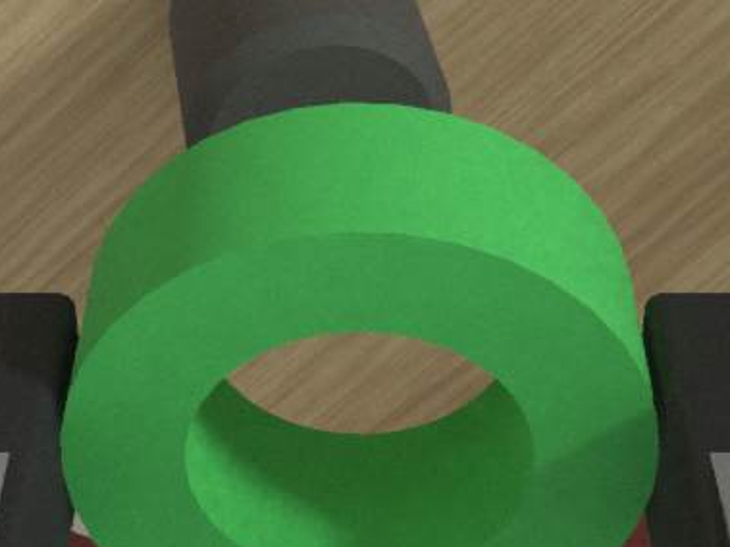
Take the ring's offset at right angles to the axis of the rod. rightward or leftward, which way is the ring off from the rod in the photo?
leftward
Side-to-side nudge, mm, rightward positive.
1 mm
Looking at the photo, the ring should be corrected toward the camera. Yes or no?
Yes
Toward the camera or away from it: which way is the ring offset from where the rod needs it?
Away
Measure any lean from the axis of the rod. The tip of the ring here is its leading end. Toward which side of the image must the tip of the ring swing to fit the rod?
Left
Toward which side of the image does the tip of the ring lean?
Right
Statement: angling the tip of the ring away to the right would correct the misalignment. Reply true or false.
false
